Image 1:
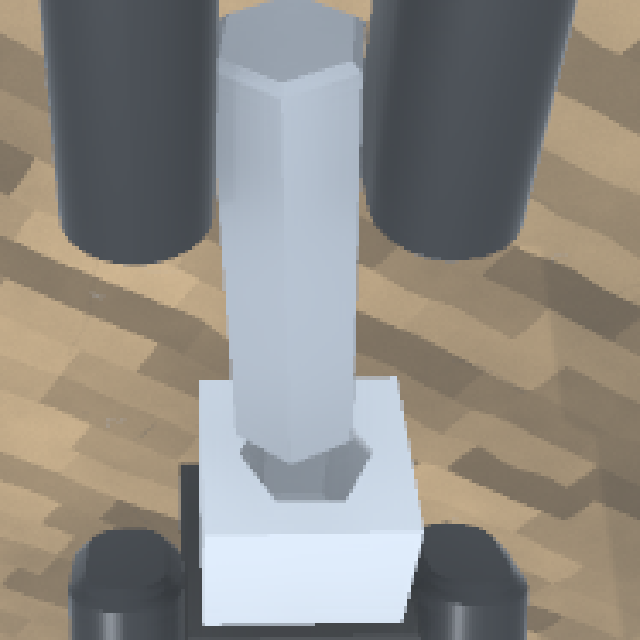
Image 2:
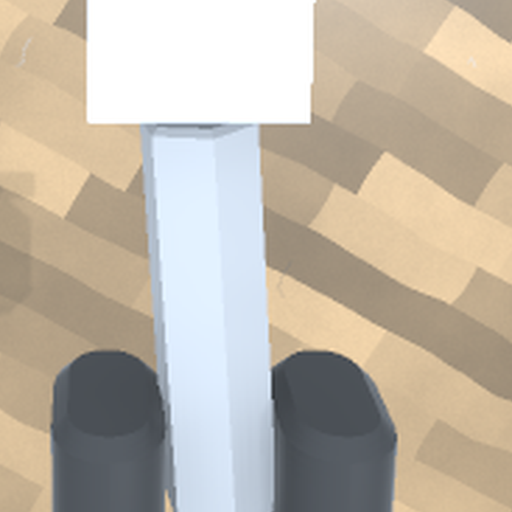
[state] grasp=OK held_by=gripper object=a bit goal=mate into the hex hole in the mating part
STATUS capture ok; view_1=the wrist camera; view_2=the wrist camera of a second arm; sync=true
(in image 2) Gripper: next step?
Swing the bit's back end 4.2° left, pivoting on its tip. Roll it 21.3° clockwise, as seen from its back end. Shift the bit 0.6 mm left and 1.9 mm closer to the camera. Then slide it straight in.
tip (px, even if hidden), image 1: [295, 416]
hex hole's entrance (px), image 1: [306, 452]
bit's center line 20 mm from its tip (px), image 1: [291, 221]
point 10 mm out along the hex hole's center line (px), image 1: [315, 365]
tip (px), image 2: [197, 113]
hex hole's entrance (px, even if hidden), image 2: [190, 95]
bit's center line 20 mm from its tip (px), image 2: [211, 349]
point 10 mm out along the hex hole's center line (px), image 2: [188, 219]
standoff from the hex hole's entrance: 2.0 mm
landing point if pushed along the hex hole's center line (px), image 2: [197, 89]
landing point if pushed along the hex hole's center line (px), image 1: [294, 432]

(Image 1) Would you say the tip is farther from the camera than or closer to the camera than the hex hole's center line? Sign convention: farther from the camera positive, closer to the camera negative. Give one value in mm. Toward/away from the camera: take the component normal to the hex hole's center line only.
1.7
